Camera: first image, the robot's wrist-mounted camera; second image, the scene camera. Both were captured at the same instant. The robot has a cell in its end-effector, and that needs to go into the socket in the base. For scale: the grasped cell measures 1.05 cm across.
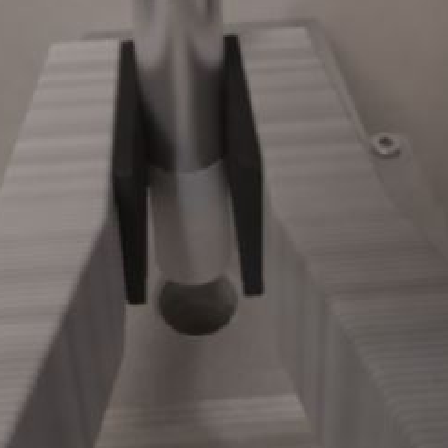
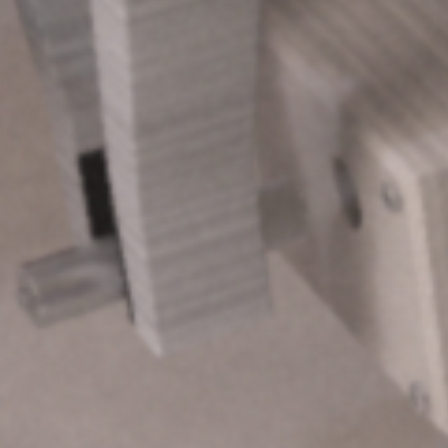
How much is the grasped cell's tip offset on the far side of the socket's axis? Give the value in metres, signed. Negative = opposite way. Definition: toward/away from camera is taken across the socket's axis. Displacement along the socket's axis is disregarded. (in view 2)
0.000
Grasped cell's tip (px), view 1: (193, 254)
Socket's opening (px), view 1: (197, 295)
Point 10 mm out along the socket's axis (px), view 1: (194, 243)
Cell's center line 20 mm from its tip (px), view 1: (185, 138)
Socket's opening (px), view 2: (344, 191)
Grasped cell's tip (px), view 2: (297, 207)
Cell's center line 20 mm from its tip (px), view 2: (177, 247)
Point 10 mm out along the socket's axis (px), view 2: (285, 211)
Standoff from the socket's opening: 0.008 m
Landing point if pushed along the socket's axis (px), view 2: (344, 192)
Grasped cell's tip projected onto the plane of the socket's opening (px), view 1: (196, 296)

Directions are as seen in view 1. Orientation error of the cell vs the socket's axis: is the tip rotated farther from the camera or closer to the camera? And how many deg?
0°
